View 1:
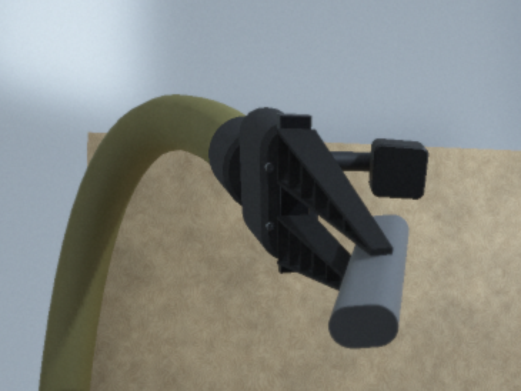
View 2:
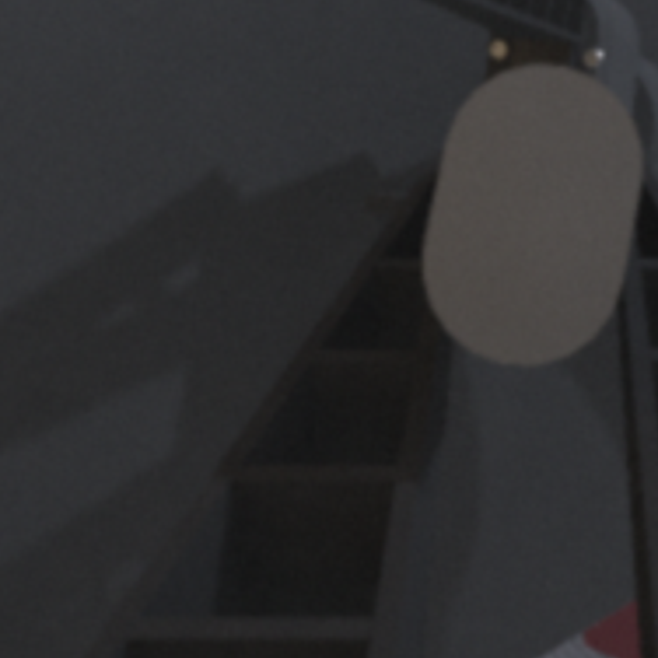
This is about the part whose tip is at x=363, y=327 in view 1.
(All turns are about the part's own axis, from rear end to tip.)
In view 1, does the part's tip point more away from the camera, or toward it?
toward
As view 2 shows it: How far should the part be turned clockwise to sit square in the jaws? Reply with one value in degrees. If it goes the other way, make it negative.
-12
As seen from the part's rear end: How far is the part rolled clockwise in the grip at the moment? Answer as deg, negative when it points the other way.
12
